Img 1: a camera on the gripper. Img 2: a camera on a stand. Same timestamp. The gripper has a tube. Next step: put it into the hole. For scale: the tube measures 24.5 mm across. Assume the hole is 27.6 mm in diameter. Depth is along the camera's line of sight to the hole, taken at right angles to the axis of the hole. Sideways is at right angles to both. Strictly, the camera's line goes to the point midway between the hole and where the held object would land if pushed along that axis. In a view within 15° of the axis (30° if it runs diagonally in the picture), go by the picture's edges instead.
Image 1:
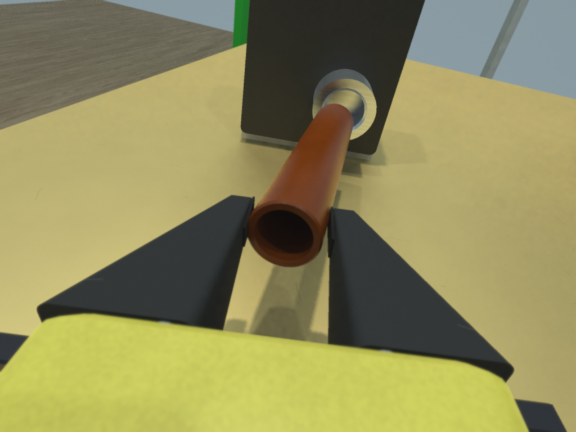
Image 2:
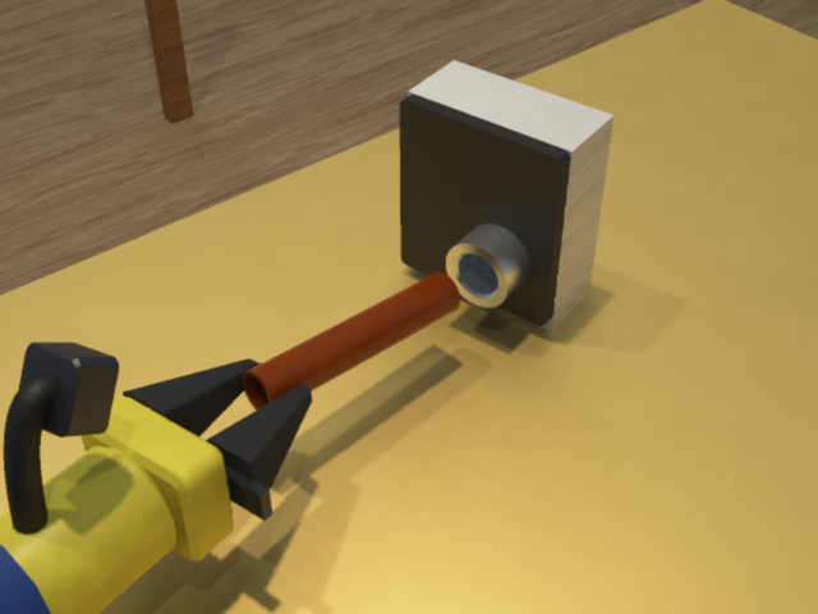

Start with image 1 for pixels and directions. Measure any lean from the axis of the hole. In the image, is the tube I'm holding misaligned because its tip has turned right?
Yes

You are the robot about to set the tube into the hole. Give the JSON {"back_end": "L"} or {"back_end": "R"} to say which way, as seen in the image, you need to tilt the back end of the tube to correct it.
{"back_end": "R"}

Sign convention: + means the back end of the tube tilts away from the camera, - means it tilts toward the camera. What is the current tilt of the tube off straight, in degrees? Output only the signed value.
-8

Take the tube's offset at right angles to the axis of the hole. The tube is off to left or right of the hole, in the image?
Left

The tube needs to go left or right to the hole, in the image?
Right
